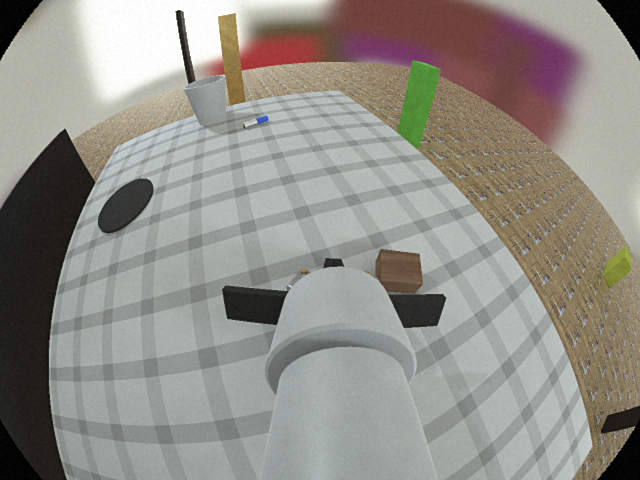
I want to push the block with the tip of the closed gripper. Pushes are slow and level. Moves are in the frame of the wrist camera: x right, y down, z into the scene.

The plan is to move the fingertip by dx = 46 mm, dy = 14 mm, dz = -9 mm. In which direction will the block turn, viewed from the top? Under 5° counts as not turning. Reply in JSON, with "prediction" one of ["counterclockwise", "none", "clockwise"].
{"prediction": "counterclockwise"}

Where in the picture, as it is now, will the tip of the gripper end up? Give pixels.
[393, 285]

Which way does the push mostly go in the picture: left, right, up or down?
right

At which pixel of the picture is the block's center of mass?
[398, 271]

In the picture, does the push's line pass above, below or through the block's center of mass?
Below it

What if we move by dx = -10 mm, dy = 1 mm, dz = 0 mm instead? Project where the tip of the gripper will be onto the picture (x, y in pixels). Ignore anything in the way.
[320, 266]

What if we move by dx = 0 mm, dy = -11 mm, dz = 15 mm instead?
[331, 250]

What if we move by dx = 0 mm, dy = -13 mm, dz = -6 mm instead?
[333, 249]
